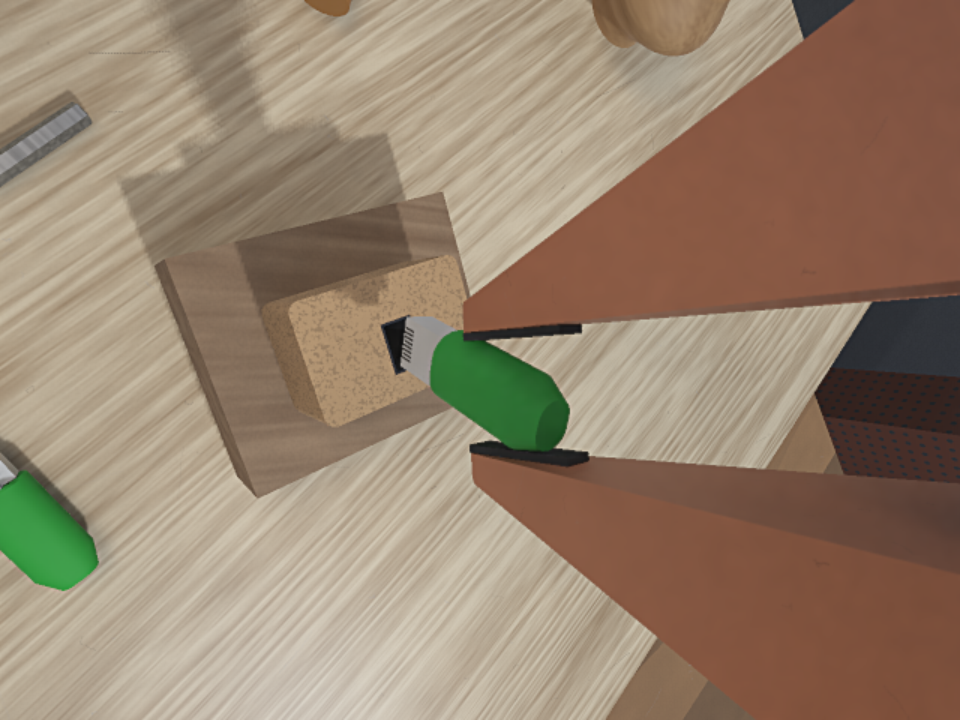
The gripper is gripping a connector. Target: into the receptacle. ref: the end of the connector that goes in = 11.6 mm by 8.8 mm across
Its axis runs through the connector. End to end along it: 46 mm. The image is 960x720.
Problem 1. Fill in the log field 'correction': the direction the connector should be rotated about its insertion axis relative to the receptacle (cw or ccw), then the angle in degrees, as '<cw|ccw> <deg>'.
ccw 17

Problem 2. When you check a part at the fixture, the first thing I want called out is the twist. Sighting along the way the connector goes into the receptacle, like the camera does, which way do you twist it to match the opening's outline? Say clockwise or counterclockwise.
counterclockwise

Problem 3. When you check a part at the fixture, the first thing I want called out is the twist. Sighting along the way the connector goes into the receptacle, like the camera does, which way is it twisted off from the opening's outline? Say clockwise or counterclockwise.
clockwise

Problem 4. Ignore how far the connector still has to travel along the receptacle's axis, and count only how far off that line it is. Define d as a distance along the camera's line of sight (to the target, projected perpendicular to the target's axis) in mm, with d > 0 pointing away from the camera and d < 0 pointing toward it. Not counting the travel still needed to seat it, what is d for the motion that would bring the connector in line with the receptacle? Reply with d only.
5.4

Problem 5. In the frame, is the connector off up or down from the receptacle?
up

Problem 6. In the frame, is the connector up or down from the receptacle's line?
It's up from the line in the frame.

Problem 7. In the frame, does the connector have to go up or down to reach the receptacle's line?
It has to go down in the frame.

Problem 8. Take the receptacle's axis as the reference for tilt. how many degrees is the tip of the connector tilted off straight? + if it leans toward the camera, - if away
+7°

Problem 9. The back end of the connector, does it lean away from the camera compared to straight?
Yes

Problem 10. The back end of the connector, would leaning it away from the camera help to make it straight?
No

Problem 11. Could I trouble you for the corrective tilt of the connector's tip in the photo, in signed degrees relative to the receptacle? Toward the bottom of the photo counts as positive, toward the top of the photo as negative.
+16°

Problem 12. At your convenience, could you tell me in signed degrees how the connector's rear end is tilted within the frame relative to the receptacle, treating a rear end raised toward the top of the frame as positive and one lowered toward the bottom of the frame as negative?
-16°
